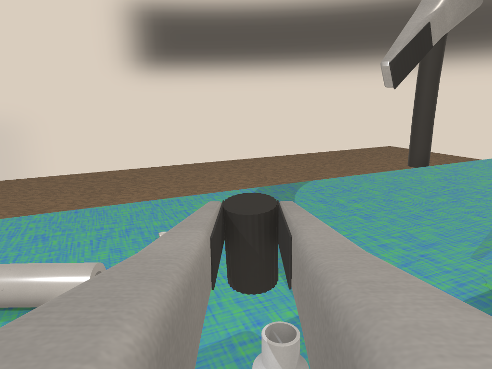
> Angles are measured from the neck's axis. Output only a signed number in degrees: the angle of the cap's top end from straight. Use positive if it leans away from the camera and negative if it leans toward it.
-7
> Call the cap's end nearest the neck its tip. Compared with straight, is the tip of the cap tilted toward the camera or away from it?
The tip is tilted 7° away from the camera.
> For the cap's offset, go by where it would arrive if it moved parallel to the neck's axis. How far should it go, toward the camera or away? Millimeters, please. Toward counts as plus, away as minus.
+6.0 mm
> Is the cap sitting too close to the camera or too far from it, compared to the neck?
Too far
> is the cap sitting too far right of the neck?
no
